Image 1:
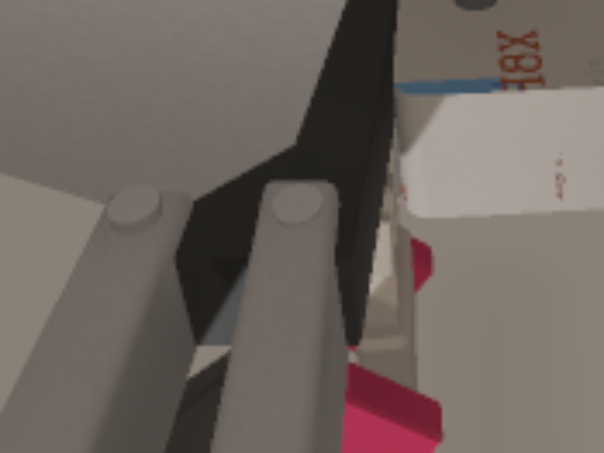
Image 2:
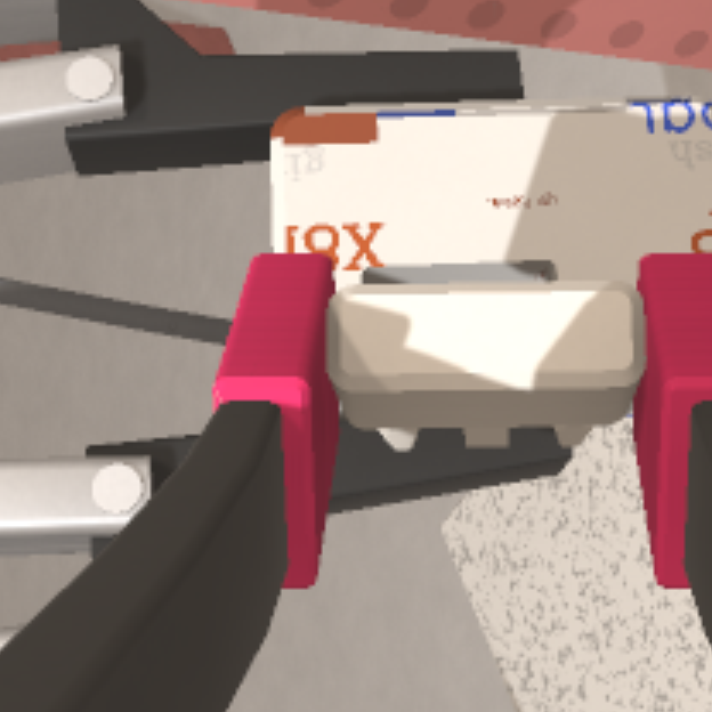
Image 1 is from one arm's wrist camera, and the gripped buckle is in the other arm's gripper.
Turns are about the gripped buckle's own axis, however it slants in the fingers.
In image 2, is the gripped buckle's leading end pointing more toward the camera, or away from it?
away
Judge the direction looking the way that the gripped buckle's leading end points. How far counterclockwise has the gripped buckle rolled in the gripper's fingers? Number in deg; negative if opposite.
1
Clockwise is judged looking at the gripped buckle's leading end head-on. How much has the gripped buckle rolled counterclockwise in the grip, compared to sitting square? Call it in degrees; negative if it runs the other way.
-1
